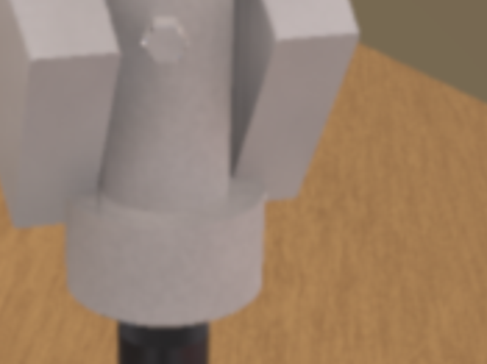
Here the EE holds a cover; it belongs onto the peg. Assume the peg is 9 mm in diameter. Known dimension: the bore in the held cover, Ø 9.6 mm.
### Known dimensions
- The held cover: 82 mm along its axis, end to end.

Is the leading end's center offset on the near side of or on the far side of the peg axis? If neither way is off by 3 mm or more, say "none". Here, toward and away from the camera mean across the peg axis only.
none
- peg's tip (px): [163, 312]
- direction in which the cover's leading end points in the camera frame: [-0.01, 0.88, 0.48]

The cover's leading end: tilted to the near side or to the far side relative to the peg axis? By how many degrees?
0°
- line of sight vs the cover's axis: 63°
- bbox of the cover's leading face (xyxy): [66, 239, 261, 327]
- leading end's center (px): [163, 281]
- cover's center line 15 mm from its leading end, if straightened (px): [165, 132]
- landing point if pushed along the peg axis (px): [163, 312]
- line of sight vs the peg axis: 62°
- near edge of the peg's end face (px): [163, 327]
